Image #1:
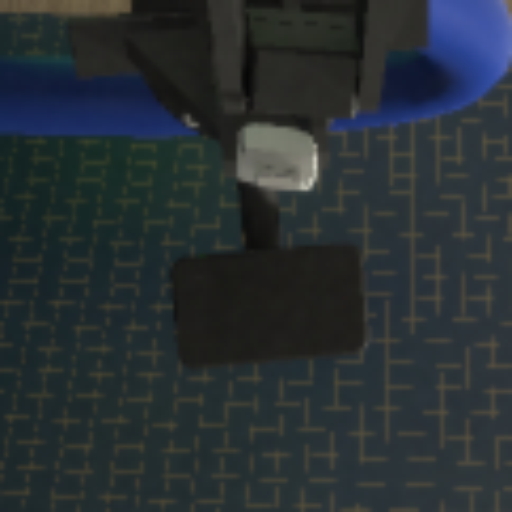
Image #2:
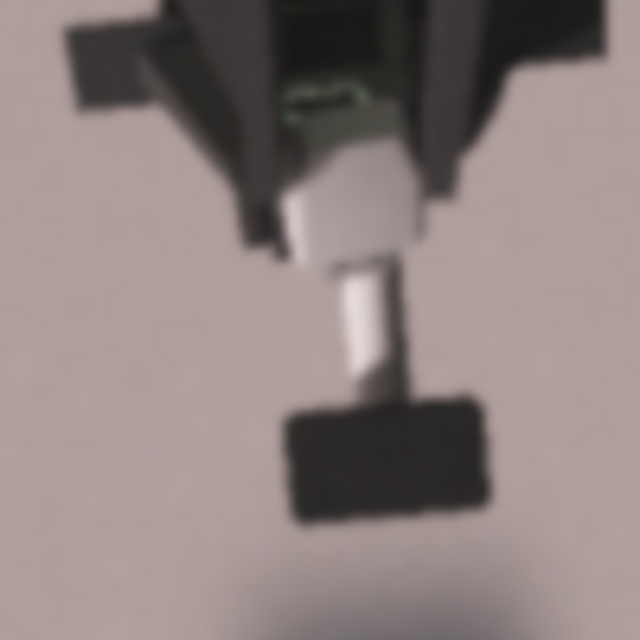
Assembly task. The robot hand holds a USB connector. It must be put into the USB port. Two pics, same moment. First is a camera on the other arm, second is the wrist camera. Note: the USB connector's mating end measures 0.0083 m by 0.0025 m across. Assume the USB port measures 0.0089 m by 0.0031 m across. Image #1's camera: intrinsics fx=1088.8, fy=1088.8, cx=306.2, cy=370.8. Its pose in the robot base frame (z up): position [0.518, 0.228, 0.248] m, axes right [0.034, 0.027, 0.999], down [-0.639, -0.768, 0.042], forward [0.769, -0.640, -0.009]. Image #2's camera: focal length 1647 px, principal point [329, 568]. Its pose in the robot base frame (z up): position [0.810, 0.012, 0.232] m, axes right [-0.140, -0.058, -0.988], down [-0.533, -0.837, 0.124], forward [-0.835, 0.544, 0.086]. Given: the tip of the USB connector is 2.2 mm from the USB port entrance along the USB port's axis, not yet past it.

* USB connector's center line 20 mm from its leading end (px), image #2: [352, 153]
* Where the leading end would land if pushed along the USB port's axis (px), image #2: [357, 280]
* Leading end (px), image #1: [278, 182]

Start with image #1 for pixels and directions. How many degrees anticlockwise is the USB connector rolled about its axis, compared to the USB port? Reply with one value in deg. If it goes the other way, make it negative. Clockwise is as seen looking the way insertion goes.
+3
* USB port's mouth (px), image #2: [323, 104]
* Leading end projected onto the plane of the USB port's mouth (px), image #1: [279, 187]

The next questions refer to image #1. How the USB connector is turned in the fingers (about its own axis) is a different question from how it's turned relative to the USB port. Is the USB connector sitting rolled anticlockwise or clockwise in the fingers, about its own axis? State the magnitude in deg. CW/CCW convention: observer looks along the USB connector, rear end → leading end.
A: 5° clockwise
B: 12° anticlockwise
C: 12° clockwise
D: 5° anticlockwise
B
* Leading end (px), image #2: [357, 269]
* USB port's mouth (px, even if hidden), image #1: [293, 41]
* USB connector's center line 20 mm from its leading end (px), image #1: [274, 144]

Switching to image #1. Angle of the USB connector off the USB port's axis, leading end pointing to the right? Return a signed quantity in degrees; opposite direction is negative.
-1

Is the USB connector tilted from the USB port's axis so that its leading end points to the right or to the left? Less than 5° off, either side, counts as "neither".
neither
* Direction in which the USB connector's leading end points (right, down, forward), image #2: [0.04, 0.39, 0.92]
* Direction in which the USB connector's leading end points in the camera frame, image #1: [0.06, 0.50, -0.86]
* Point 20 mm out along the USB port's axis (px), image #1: [285, 14]

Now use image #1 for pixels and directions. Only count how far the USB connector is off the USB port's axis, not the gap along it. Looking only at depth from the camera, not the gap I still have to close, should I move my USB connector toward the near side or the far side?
Toward the near side.

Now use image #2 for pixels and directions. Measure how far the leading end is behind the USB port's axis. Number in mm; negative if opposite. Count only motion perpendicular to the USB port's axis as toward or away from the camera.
-23.7

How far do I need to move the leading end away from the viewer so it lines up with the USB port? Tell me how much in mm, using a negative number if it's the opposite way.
+23.7

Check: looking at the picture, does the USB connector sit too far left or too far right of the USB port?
Too far right

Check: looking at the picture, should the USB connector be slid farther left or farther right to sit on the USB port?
Farther left
